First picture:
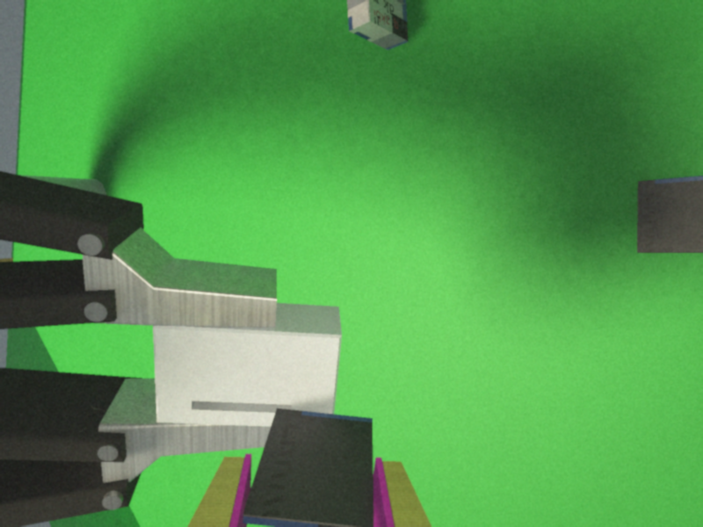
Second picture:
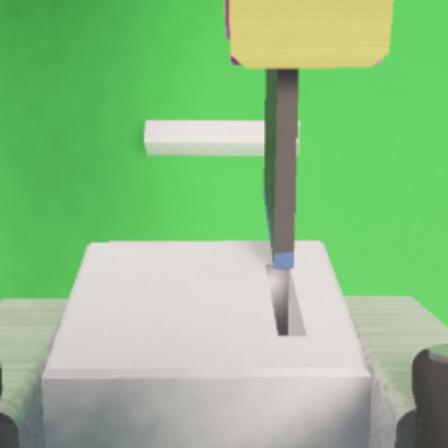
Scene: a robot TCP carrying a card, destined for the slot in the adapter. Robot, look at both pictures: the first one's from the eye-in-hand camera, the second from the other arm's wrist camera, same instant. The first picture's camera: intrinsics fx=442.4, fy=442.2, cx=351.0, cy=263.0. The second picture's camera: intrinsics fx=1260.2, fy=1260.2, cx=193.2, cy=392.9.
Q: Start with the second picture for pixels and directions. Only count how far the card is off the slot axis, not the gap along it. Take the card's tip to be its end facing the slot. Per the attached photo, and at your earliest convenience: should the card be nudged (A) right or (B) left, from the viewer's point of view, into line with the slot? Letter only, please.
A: A
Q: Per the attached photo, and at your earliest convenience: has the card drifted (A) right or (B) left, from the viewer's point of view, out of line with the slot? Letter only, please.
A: B
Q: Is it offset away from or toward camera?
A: Away
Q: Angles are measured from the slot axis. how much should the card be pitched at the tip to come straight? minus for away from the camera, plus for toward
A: +6°
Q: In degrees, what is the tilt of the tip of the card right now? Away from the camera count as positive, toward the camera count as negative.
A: +6°
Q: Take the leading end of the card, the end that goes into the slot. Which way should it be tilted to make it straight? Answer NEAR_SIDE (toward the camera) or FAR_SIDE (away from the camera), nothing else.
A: NEAR_SIDE
